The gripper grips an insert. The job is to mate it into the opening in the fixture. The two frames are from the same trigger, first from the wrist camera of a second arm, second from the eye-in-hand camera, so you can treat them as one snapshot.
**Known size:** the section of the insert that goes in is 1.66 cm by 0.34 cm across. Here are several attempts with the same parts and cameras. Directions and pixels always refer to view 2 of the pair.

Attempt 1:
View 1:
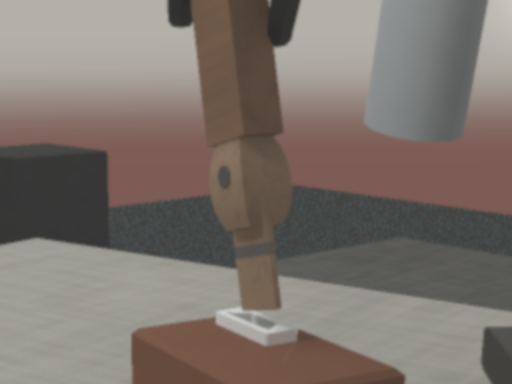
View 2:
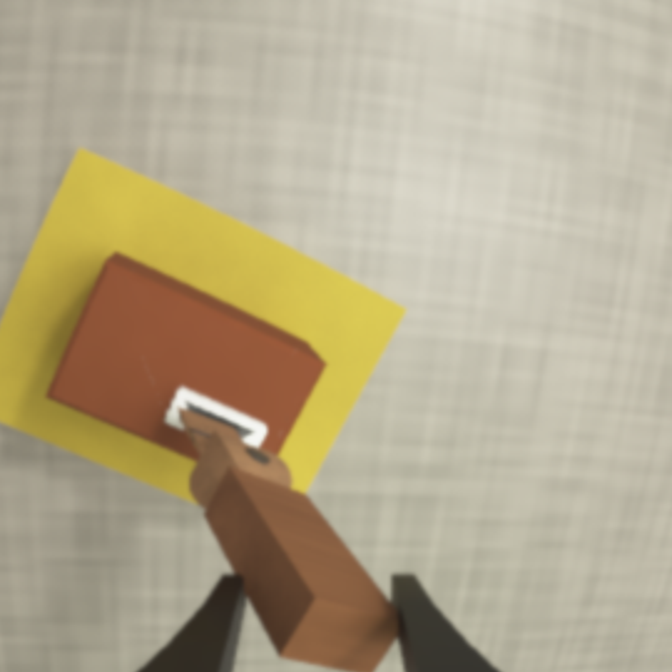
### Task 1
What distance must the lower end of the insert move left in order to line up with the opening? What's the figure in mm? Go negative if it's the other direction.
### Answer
-3.4
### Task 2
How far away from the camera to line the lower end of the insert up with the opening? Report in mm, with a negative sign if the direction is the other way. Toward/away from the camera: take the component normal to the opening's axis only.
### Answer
+2.3
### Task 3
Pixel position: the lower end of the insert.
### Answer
[202, 422]
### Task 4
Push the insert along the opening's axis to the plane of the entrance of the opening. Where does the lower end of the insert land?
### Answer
[201, 418]
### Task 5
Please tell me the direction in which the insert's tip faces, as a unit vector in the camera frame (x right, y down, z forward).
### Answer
[-0.38, -0.49, 0.78]

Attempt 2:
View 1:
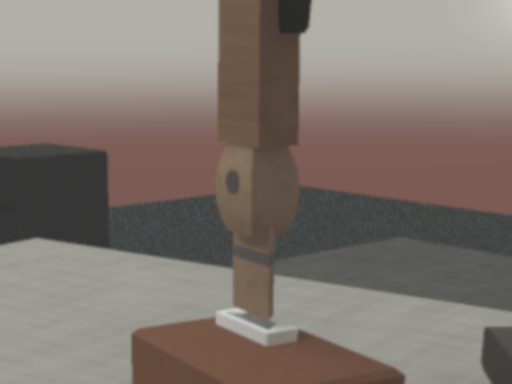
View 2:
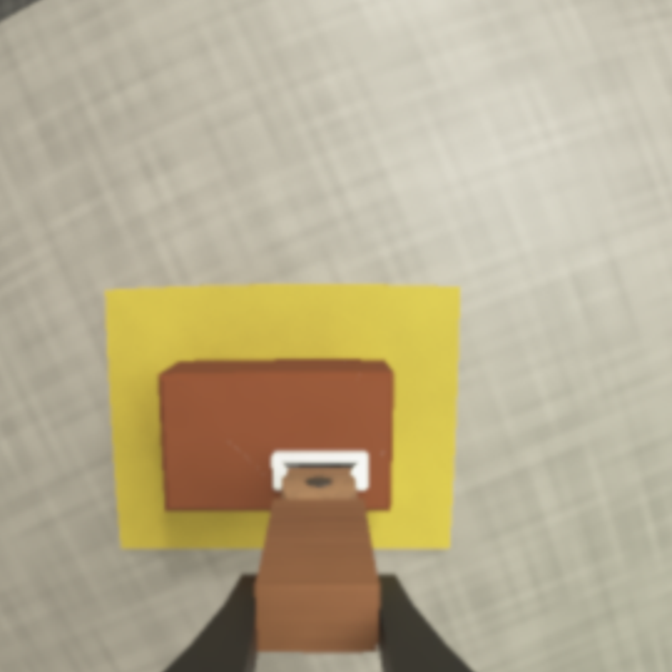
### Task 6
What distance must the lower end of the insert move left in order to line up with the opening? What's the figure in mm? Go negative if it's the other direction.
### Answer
-0.2
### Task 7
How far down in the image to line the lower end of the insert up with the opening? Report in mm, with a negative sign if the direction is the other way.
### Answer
0.0
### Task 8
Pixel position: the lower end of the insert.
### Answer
[319, 473]
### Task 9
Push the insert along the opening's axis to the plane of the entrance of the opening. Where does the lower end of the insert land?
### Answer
[319, 471]
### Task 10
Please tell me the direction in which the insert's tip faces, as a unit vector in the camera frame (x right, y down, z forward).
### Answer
[0.00, -0.32, 0.95]
